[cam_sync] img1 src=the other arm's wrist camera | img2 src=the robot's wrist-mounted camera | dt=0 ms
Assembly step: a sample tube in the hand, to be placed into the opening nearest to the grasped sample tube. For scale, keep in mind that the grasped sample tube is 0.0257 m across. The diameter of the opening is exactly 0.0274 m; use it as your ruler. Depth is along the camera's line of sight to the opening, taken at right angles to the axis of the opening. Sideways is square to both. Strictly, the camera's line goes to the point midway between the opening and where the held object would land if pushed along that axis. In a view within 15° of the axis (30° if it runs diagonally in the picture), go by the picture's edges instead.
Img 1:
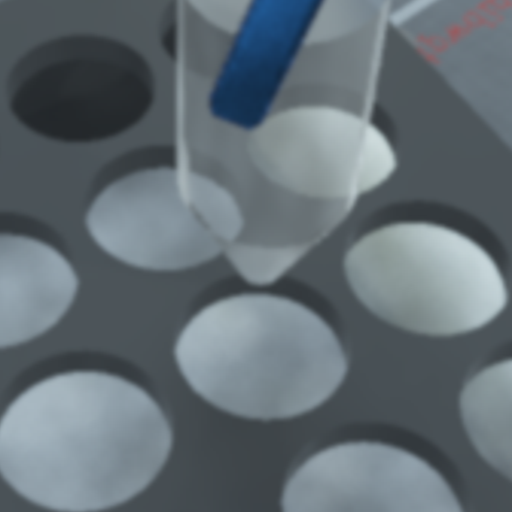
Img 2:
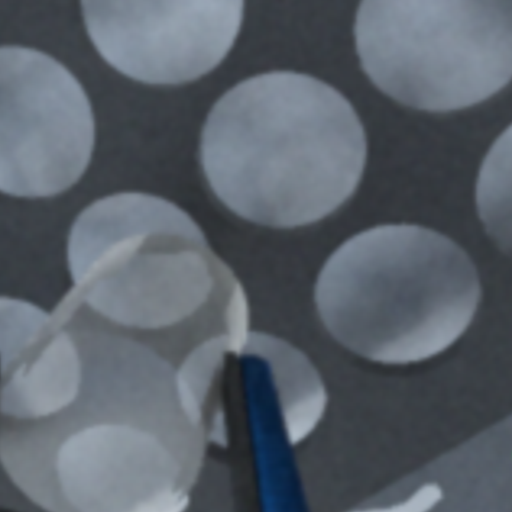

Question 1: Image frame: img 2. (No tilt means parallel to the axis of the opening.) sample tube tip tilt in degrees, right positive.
2
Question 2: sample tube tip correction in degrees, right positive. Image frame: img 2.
-2
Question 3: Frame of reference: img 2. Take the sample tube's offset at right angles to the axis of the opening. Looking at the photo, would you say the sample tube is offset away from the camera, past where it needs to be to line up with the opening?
No
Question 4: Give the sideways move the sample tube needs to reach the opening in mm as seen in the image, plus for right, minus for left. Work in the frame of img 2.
-8 mm
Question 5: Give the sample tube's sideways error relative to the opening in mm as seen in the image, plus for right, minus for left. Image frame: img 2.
+8 mm
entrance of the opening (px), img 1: (262, 342)
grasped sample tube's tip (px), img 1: (260, 267)
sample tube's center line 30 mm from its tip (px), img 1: (270, 145)
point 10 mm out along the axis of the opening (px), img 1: (266, 306)
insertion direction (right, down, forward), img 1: [0.00, 0.62, 0.78]
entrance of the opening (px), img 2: (135, 269)
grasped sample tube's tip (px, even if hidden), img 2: (187, 269)
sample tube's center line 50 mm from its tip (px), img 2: (120, 387)
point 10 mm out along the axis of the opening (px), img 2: (123, 287)
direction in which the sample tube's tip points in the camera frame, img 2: [0.25, -0.38, 0.89]
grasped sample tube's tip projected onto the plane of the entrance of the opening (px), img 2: (192, 259)
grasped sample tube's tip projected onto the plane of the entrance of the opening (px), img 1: (257, 288)
